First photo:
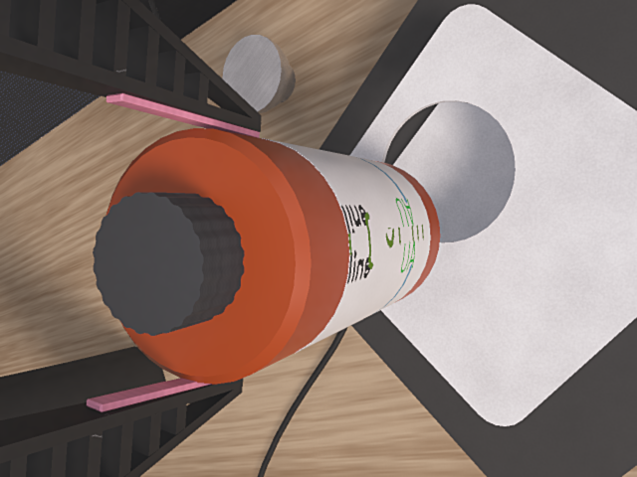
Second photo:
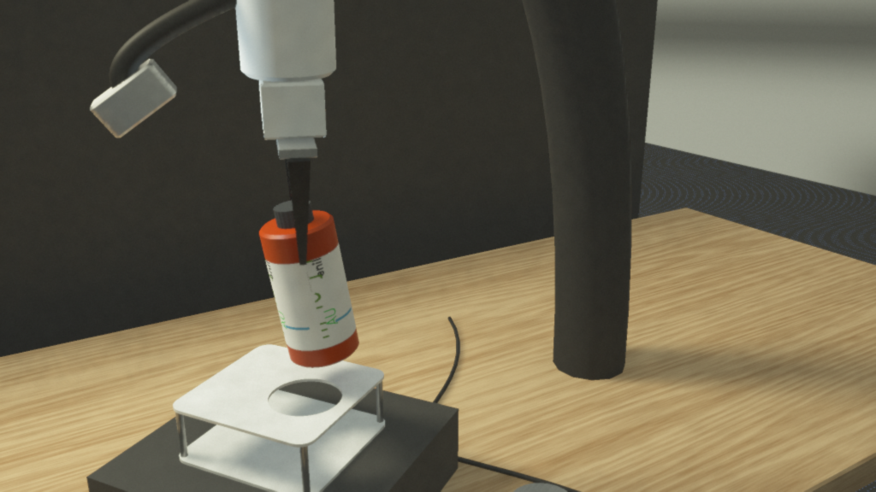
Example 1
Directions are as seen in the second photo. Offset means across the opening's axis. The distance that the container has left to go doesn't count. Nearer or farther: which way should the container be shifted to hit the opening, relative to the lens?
Nearer

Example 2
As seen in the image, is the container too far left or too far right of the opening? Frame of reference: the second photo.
Too far right

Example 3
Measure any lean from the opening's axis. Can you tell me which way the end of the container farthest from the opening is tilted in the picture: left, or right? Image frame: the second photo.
Left
